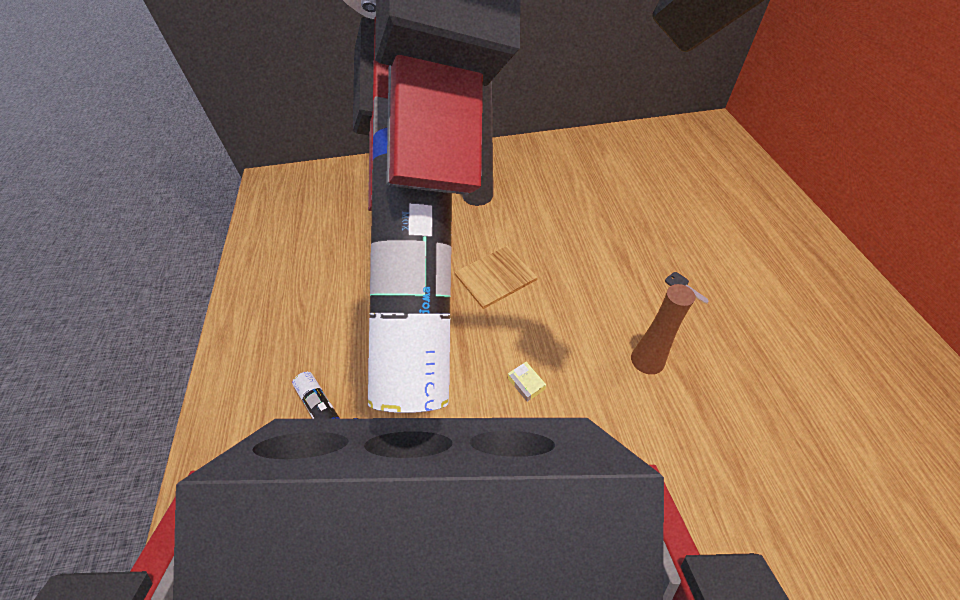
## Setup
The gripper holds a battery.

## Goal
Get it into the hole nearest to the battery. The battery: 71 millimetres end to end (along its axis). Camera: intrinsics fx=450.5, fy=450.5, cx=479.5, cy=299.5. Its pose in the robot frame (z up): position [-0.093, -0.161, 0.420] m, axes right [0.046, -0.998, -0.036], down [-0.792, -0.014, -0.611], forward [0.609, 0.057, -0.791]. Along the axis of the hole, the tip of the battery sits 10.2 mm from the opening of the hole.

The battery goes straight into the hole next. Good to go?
Yes. It's lined up and straight, so slide it straight in.
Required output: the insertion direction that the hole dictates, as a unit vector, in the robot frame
[-0.80, 0.00, -0.60]
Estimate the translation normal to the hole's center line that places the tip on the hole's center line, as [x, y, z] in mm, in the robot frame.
[0.0, -0.2, -0.1]
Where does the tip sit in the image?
(408,404)
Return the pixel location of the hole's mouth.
(408,443)
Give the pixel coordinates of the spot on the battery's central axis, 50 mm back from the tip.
(412,215)
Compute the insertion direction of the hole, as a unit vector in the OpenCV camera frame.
[-0.02, 1.00, -0.02]
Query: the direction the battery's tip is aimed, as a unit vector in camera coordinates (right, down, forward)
[-0.01, 1.00, -0.02]
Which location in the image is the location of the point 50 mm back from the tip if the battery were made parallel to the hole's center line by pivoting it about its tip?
(412,214)
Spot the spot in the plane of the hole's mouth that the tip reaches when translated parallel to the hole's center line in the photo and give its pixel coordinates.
(408,443)
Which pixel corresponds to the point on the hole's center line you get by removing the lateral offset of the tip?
(409,404)
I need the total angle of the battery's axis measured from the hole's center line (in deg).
0 degrees
